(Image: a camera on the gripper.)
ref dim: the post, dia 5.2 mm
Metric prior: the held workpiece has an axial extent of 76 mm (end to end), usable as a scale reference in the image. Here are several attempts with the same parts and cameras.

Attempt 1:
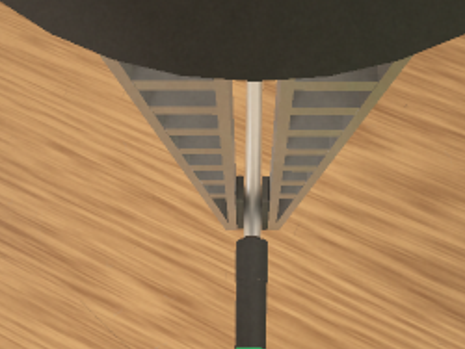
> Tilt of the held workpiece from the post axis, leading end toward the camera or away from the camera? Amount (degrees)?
0 degrees
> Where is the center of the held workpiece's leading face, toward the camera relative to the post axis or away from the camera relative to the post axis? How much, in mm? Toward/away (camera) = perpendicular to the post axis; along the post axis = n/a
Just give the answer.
0.0 mm
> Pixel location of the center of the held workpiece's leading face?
(252, 242)

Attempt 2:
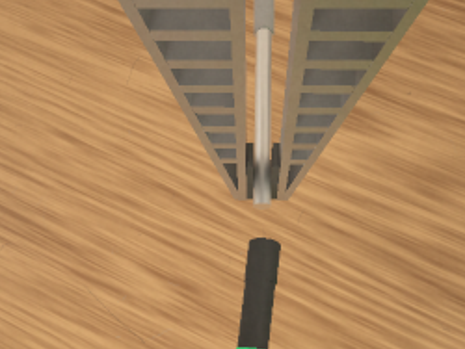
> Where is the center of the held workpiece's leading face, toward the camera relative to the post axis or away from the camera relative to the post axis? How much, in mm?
away, 0.4 mm
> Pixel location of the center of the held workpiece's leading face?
(264, 242)

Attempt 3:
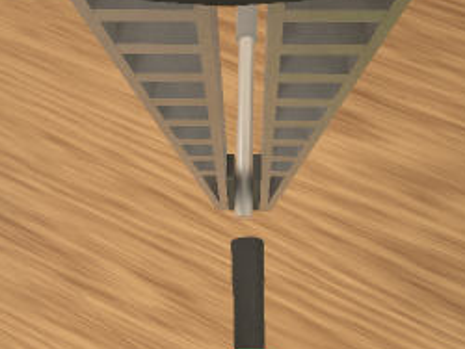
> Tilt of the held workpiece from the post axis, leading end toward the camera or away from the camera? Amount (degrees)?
toward, 3 degrees
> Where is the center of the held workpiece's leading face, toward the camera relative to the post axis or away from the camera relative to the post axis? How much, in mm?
away, 0.7 mm
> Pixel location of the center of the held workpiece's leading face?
(247, 240)

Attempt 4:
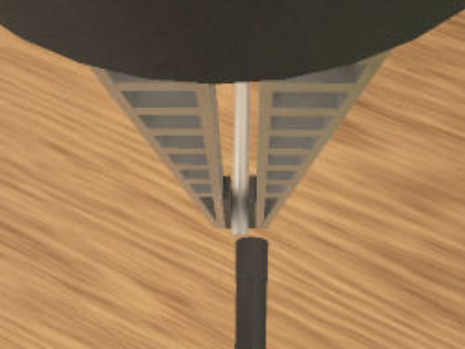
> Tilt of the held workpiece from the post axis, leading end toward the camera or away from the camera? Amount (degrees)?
toward, 2 degrees
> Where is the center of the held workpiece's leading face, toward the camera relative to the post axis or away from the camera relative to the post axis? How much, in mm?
toward, 3.8 mm
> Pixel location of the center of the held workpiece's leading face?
(252, 241)
